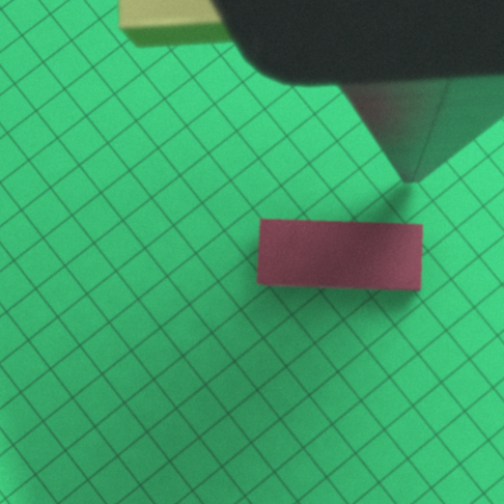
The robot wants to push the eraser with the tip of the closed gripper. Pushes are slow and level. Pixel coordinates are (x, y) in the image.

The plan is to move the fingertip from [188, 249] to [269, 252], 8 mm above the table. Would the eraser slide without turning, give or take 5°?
Yes
